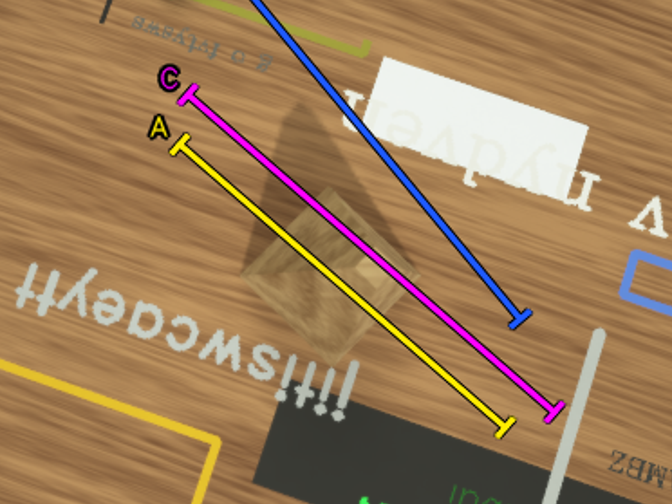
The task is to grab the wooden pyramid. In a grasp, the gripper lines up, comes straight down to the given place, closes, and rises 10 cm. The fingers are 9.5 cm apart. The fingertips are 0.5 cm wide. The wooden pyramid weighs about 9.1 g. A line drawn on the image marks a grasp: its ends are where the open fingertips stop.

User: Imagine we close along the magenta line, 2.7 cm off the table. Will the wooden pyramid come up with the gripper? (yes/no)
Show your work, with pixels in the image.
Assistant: Open fingertips: [187, 94] and [554, 412]
Way in: clear.
The fingers overlap it by 1.6 cm from their tips.
Width at the pads: 1.3 cm
Once gripped, the pads press on it about 15° from head-on.
Weight: about 9.1 g
Center of mass: [341, 273], 0.5 cm horizontally from the middle of where it's gripped
The pads can hold that.
Answer: yes
